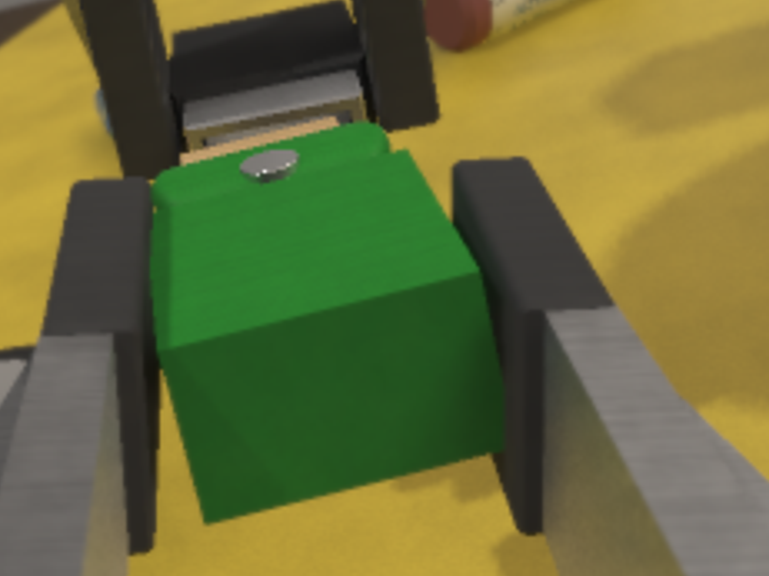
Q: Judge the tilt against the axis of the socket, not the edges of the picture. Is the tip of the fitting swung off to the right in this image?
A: No.
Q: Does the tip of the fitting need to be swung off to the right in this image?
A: Yes.
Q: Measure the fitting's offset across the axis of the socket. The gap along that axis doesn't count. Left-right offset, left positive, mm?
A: 2.0 mm
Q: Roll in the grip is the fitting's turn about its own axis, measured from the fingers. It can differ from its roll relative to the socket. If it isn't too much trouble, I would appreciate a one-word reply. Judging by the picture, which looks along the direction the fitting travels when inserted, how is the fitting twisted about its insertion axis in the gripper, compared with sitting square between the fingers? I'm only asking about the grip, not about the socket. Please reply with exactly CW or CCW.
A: CCW
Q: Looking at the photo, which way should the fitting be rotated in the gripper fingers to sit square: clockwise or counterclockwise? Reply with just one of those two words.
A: clockwise
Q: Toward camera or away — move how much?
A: 3.0 mm away from the camera.
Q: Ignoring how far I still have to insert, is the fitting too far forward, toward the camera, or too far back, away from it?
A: It's too far forward.
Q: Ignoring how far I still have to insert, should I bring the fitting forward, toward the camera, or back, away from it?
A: I should bring it back.
